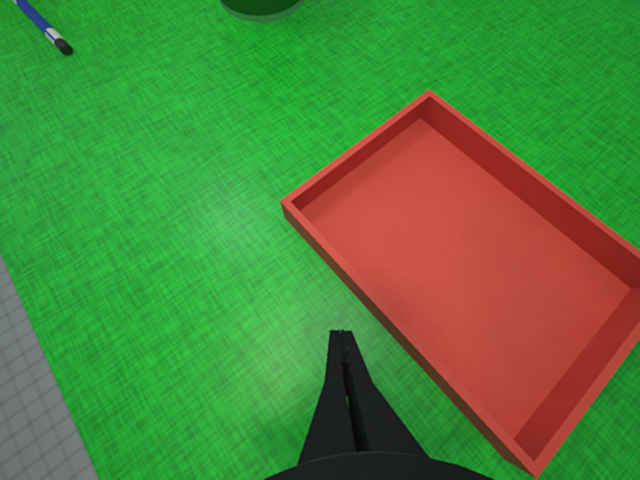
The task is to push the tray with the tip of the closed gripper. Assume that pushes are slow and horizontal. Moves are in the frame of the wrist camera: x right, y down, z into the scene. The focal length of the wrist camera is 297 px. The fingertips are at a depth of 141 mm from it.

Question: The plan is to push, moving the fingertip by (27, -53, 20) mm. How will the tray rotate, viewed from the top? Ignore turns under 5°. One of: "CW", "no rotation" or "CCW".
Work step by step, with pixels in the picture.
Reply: The push goes from (340, 344) to (388, 232).
In the picture, it goes mostly up.
The center of mass is at (457, 249). Projected to the push's height, it's at (464, 244).
The push's line passes left of the center of mass.
Pushing up, left of the center of mass, turns it clockwise.
Answer: CW
